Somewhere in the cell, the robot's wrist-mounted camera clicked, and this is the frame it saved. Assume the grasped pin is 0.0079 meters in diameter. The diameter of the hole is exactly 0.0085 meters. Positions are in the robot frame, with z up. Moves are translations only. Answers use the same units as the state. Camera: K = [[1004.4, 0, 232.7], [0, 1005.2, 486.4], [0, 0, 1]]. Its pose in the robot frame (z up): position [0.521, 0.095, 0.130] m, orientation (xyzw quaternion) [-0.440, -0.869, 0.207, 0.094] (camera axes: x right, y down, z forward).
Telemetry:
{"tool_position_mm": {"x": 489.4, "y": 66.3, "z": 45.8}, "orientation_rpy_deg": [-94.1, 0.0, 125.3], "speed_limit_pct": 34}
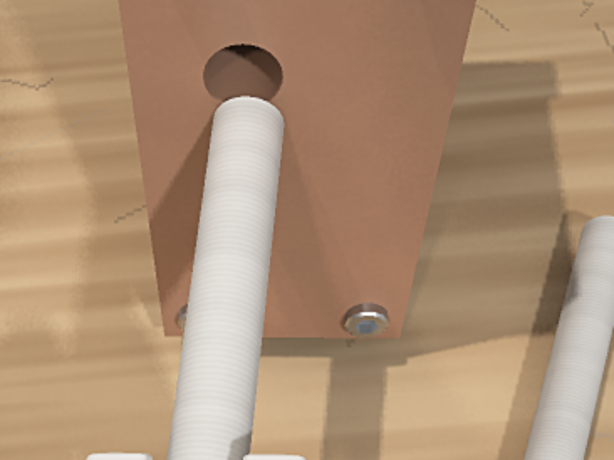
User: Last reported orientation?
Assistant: [-94.1, 0.0, 125.3]
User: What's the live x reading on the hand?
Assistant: 489.4
